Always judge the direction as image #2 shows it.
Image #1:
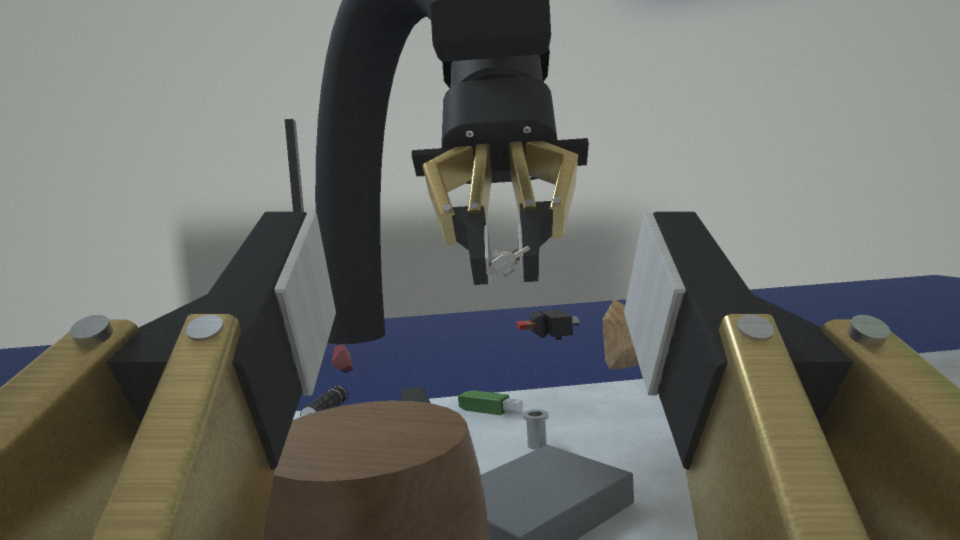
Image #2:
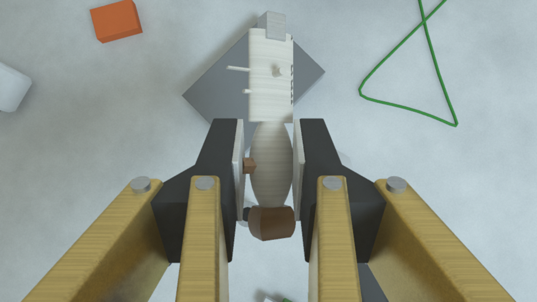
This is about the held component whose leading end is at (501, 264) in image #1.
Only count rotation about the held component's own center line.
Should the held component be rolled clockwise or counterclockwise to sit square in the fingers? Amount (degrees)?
Counterclockwise, 28°

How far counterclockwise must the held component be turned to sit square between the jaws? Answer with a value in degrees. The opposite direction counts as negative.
28
